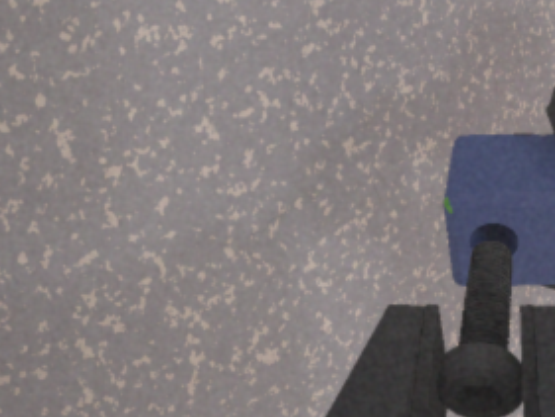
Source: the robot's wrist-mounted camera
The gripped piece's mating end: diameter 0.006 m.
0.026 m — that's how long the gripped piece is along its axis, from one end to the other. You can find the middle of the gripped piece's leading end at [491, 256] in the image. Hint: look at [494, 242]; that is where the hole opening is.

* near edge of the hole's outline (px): [494, 223]
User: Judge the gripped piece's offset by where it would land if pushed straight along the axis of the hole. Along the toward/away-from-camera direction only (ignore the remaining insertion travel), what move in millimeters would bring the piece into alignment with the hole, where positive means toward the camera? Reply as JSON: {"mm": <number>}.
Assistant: {"mm": -3.5}
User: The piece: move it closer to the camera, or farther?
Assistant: Farther
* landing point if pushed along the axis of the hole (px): [492, 224]
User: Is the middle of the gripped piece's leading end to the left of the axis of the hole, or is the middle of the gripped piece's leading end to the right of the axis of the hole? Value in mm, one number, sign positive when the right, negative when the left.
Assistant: -0.3
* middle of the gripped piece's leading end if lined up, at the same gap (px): [493, 274]
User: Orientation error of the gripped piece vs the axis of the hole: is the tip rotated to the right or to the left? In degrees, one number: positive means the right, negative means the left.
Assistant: 2
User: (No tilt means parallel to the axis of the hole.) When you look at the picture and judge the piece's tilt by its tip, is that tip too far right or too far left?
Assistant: The tip is too far right.
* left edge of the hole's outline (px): [469, 241]
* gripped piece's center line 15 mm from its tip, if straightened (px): [489, 332]
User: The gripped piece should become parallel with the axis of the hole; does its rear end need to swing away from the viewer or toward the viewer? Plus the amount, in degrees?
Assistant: 2° away
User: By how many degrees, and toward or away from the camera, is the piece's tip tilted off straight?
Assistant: 2 degrees, away from the camera.
